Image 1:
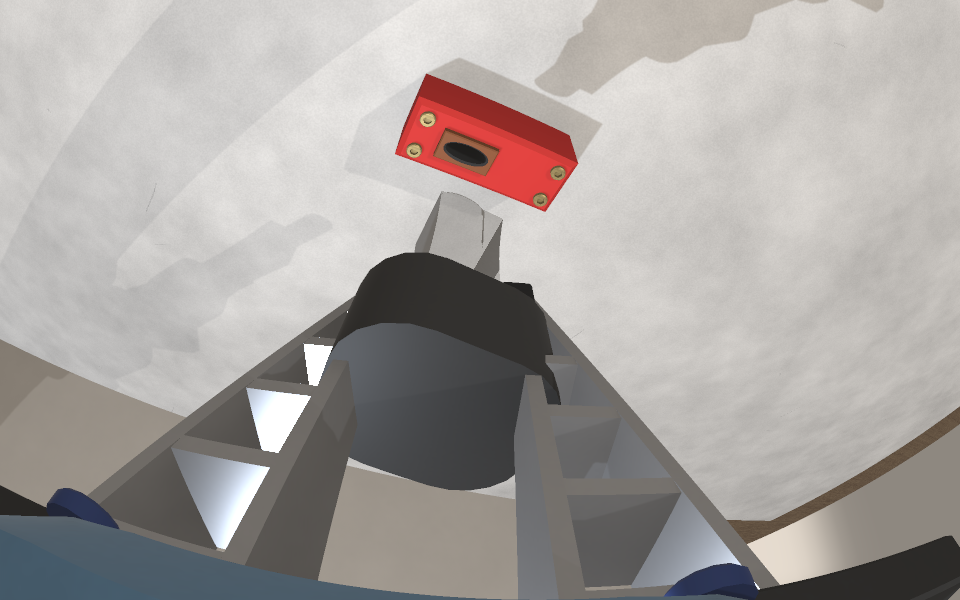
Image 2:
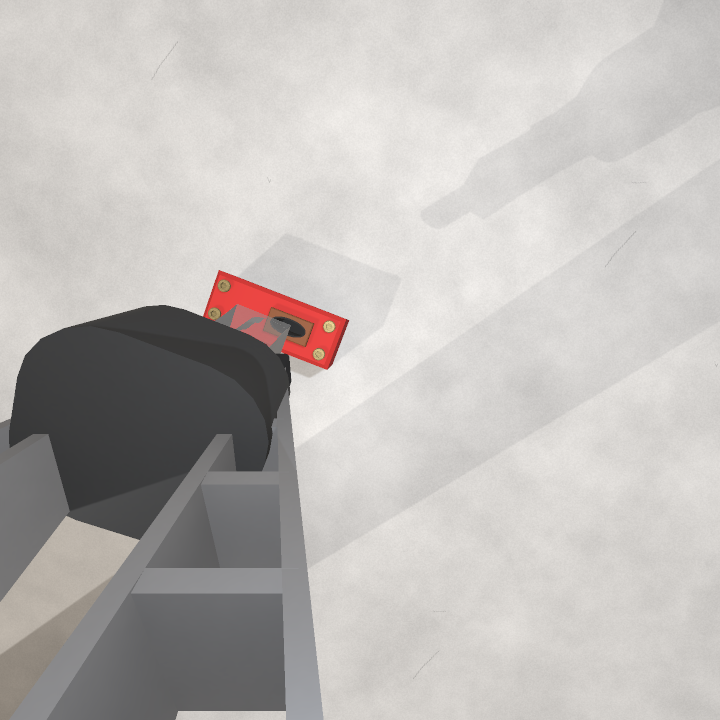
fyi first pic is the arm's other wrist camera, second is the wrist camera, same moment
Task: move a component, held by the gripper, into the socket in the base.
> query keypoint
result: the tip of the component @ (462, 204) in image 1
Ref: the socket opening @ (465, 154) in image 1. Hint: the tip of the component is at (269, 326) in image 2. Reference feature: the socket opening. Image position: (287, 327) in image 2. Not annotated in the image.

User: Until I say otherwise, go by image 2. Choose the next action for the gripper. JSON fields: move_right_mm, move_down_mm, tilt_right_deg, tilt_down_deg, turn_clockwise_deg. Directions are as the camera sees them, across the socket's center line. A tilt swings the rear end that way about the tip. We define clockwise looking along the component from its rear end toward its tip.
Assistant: {"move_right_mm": -0.1, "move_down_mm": 0.1, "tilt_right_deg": -2, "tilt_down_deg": -12, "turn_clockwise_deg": -2}
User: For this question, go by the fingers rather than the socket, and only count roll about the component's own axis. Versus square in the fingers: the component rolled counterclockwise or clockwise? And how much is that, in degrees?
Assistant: clockwise, 23 deg
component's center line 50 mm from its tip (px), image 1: (448, 303)
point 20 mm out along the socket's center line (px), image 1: (463, 186)
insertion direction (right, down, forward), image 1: [0.01, -0.72, 0.69]
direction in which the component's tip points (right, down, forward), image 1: [0.02, -0.56, 0.83]
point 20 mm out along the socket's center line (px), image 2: (275, 327)
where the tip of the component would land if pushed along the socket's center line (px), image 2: (288, 326)
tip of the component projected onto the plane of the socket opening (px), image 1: (465, 154)
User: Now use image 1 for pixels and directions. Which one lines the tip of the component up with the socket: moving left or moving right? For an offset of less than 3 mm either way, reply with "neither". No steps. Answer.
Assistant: neither
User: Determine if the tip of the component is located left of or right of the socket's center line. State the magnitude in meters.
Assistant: left, 0.0001 m
